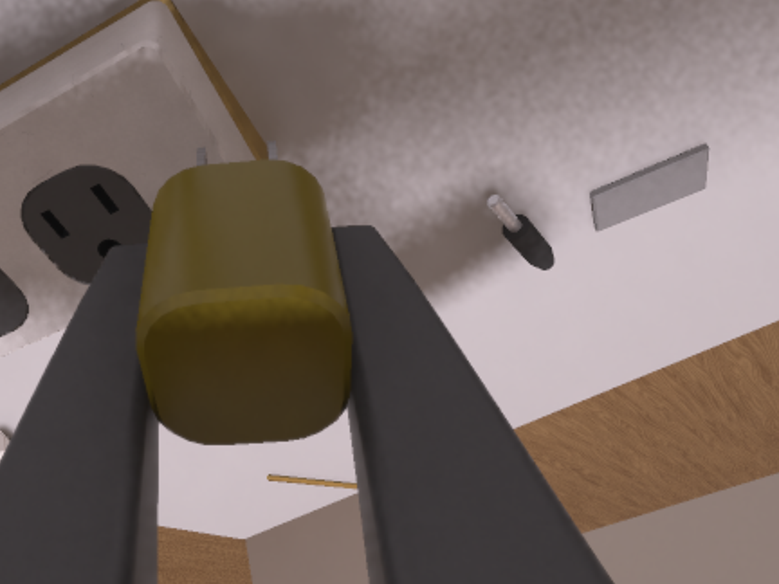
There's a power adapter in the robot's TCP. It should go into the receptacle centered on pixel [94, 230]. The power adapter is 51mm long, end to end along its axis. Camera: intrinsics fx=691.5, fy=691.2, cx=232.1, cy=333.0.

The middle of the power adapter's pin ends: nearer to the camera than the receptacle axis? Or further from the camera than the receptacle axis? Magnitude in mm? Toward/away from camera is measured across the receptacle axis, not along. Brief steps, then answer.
Tip at (240, 183), receptacle at (94, 230)
Gap along the axis ≈ 7.7 mm
Pushed straight in, it lands at (239, 163)
Its miss has a component of 85.9 px nearer to the camera
Scale that way ≈ 4.21 px/mm
Offset = 85.9 / 4.21 = 20.4 mm
Answer: 20.4 mm nearer
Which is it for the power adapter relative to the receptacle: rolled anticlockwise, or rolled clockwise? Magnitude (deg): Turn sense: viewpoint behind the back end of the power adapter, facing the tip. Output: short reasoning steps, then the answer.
Across its tip, its midline runs from (202, 186) to (277, 180)
Matched to the receptacle, that would run from (207, 199) to (273, 167)
So it's rolled about 23° clockwise
Answer: 23° clockwise
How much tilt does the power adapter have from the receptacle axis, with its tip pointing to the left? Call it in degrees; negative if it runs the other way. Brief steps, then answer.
Tip at (240, 183)
50 mm back along its center line: (247, 375)
If it were straight, that would be at (247, 375)
The difference has a component of 0.0 px to the right
At about 7.28 px/mm, that's 0.0 / 7.28 = 0.0 mm
Its back end leans asin(0.0 / 50) = 0° that way
Answer: 0
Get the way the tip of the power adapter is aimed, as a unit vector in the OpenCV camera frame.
[-0.01, -0.68, 0.73]
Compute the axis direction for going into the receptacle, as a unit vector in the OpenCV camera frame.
[-0.01, -0.68, 0.73]
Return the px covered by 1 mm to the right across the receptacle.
4.8
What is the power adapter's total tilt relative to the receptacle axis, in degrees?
0
